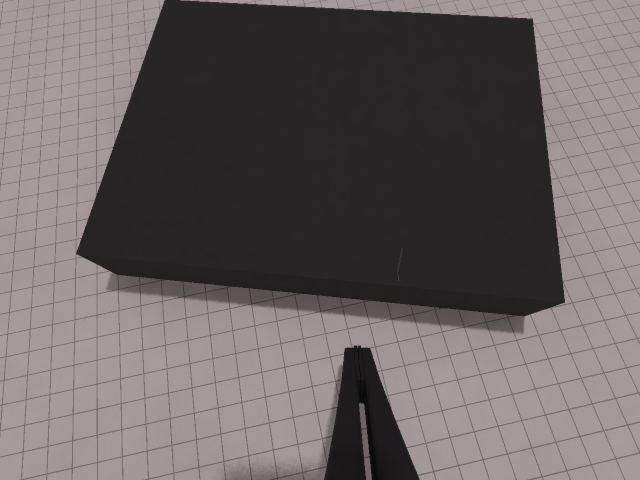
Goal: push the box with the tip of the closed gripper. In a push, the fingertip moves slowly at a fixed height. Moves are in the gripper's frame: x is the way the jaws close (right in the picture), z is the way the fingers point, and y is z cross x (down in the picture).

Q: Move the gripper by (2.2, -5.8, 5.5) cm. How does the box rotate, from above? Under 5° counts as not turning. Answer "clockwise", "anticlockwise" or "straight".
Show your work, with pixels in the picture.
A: The push goes from (357, 356) to (398, 179).
In the picture, it goes mostly up.
The center of mass is at (329, 144).
The push's line passes right of the center of mass.
Pushing up, right of the center of mass, turns it counterclockwise.
Answer: anticlockwise
